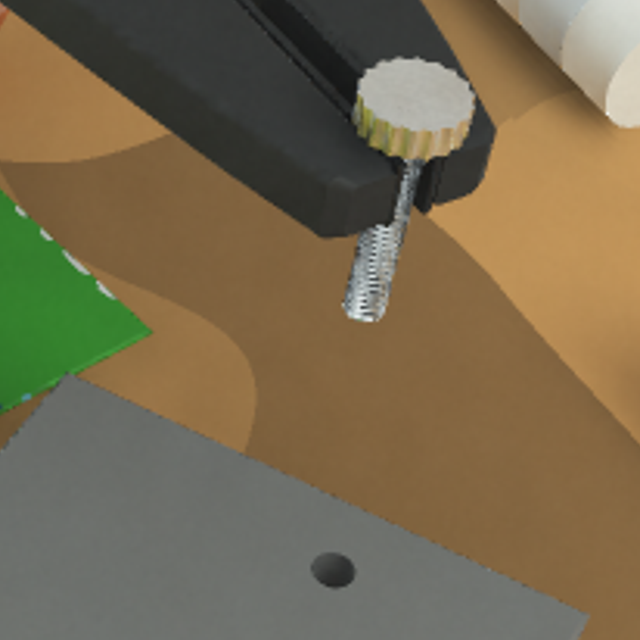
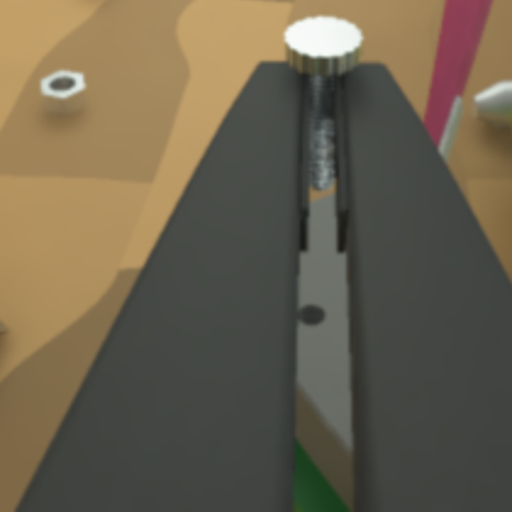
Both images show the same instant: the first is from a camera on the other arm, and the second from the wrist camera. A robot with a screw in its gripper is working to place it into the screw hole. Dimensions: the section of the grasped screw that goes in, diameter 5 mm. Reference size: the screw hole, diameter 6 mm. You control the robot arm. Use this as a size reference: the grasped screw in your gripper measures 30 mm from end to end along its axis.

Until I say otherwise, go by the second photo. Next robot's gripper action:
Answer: Shift the screw 0.7 mm to the left and 5.1 mm away from the viewer. Then guide it straight in.
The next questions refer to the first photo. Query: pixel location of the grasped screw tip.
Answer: (363, 308)
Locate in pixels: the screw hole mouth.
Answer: (333, 570)
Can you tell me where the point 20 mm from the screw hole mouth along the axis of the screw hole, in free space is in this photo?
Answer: (357, 474)
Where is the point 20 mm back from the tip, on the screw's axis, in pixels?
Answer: (396, 173)
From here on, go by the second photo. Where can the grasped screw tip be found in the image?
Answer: (319, 183)
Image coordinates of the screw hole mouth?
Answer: (311, 315)
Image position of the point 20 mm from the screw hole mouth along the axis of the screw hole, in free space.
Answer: (313, 255)
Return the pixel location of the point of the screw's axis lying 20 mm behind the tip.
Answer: (322, 90)
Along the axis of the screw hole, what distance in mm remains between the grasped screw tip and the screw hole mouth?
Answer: 44.7 mm
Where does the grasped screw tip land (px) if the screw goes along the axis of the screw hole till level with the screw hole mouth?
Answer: (313, 333)
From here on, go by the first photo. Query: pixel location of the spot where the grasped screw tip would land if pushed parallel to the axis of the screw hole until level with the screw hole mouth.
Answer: (310, 544)
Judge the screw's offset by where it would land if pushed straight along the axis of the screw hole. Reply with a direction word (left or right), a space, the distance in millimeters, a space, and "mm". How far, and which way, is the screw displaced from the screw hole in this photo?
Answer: left 3.8 mm
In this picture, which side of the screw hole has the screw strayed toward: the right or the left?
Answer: It has strayed toward the left.
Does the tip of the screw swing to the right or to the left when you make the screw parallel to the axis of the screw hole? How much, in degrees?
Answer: 1 deg right
